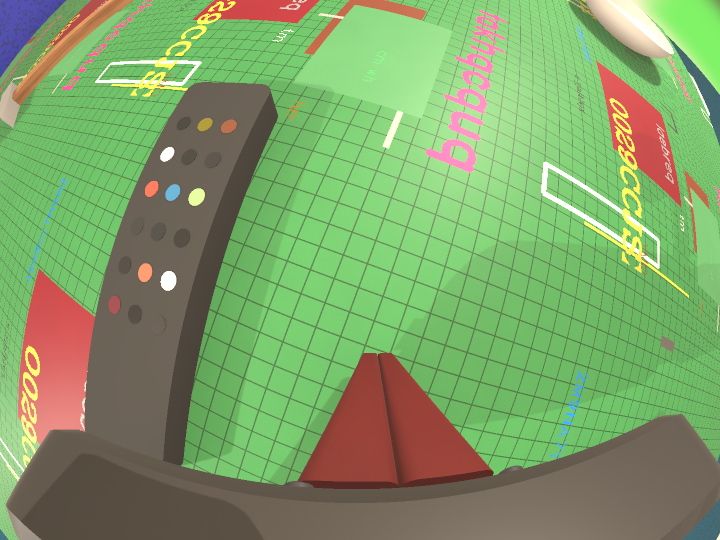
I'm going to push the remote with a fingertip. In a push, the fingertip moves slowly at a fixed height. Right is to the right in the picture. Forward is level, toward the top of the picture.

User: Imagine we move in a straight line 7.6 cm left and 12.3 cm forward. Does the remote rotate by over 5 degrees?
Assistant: Yes

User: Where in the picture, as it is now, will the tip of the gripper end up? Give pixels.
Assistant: [216, 82]

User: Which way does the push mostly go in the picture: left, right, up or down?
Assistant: up

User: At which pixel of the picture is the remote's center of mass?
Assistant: [161, 266]

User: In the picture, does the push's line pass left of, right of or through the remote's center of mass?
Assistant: Right of it
